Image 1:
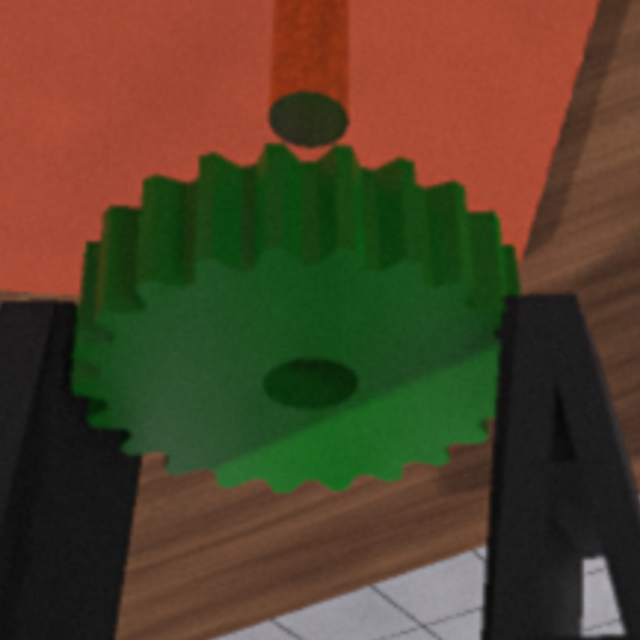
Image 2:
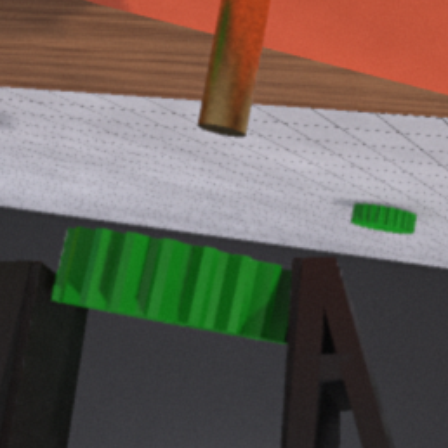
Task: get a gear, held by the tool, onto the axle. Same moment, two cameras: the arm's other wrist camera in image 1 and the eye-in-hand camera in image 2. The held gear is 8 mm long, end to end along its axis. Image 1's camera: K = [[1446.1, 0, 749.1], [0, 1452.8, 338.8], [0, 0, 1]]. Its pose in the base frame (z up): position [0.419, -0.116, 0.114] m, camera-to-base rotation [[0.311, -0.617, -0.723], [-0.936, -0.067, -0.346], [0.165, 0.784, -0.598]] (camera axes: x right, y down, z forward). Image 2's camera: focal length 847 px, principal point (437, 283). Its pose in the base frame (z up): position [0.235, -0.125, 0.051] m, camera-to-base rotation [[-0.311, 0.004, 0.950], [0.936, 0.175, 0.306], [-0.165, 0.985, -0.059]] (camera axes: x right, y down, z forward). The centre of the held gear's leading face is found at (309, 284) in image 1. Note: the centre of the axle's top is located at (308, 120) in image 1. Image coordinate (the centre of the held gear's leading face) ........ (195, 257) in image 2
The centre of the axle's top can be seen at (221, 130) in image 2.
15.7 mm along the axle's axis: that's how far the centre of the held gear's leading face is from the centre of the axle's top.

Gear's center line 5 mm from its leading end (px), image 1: (310, 344)
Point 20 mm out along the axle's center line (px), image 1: (303, 328)
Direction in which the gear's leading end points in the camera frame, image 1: [-0.18, -0.82, 0.55]
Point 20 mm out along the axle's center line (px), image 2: (191, 292)
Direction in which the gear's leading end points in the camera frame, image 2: [0.18, -0.98, 0.12]
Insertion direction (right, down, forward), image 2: [0.16, -0.98, 0.06]
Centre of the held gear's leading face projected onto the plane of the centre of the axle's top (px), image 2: (219, 129)
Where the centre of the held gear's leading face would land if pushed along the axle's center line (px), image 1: (313, 125)
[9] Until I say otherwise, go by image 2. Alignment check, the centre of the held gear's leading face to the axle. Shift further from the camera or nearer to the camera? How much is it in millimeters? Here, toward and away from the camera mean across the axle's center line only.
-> 0.5 mm further
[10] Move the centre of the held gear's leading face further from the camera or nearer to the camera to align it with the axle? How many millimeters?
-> 0.5 mm further
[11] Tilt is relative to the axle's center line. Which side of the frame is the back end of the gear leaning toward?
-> Left
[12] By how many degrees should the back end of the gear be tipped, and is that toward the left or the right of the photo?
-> 2°, toward the right.
